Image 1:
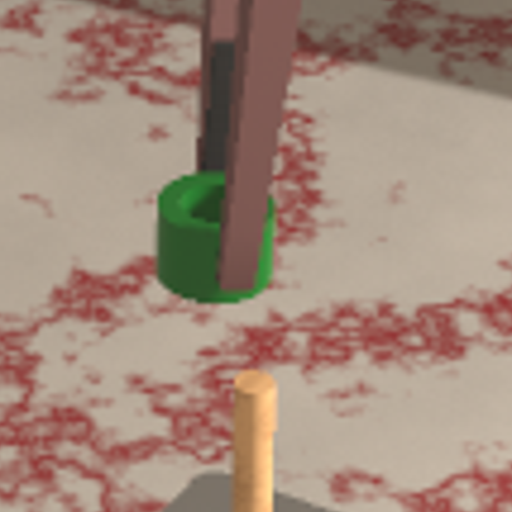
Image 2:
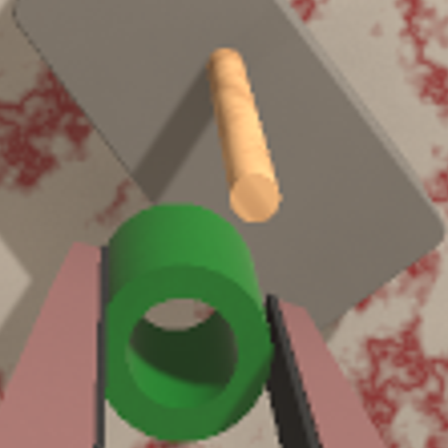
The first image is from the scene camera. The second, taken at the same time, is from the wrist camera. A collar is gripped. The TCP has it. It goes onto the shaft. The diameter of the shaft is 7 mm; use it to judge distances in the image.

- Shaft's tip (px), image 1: x=254, y=382
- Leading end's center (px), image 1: x=213, y=272
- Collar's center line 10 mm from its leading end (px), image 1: x=215, y=223
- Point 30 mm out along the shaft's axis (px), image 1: x=257, y=232
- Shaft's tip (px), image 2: x=255, y=198
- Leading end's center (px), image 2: x=176, y=280
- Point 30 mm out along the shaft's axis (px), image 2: x=287, y=338
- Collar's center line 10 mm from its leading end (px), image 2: x=180, y=330
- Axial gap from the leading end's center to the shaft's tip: 15.6 mm
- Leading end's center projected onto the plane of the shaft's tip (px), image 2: x=171, y=214
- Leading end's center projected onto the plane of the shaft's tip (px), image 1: x=212, y=348
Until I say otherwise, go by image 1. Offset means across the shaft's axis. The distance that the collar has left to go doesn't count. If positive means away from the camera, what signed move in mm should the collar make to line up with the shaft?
-9.6 mm
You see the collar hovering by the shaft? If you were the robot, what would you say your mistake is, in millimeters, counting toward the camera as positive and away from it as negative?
-9.6 mm
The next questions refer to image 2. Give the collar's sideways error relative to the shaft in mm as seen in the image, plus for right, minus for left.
-12.1 mm
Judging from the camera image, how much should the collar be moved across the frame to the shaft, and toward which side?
12.1 mm toward the right
